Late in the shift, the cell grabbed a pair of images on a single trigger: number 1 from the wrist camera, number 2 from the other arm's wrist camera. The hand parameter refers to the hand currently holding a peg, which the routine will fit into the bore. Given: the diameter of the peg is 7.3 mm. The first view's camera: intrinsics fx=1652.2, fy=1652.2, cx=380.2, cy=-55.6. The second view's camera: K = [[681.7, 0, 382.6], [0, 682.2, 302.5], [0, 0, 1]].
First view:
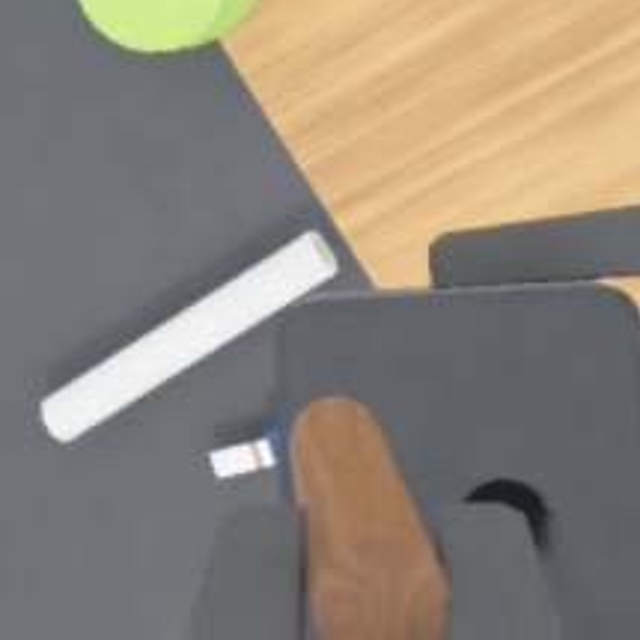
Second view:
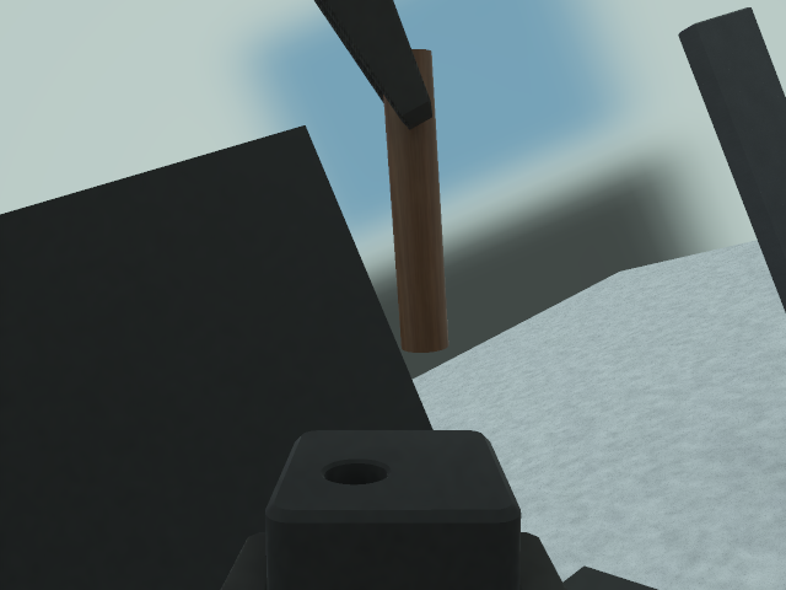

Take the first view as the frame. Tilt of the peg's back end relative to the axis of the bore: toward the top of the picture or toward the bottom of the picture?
down

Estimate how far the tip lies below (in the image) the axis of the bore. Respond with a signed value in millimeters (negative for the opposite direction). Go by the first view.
-9.3

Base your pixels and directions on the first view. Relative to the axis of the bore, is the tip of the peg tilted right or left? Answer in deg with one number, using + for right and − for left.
-4.5

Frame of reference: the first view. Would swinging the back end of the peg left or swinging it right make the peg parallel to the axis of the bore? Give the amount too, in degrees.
4.5° left

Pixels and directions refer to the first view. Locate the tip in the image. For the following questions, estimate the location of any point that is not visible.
(335, 443)

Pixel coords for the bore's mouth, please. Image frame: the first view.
(504, 531)

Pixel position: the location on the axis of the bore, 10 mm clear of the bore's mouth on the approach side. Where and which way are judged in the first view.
(514, 555)

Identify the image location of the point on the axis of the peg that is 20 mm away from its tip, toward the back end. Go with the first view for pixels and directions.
(352, 503)

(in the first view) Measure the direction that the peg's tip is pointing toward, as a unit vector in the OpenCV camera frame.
[-0.08, 0.10, 0.99]

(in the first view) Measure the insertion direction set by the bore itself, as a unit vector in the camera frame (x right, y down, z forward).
[-0.01, 0.16, 0.99]

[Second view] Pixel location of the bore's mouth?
(356, 471)

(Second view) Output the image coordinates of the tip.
(425, 346)

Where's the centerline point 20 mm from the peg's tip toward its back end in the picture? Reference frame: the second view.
(416, 215)

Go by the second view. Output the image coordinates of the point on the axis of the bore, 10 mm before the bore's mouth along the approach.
(355, 399)

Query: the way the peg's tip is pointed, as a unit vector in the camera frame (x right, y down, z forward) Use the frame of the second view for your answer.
[0.07, 0.98, 0.19]

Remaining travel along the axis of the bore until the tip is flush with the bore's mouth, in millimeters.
14.5 mm

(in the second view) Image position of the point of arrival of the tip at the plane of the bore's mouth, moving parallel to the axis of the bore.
(425, 438)

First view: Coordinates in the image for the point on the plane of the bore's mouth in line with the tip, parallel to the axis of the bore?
(338, 421)

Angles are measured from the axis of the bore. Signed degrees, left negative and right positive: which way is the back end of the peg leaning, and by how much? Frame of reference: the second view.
-3.9°

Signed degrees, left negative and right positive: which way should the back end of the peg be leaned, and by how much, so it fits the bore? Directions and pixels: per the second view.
+3.9°
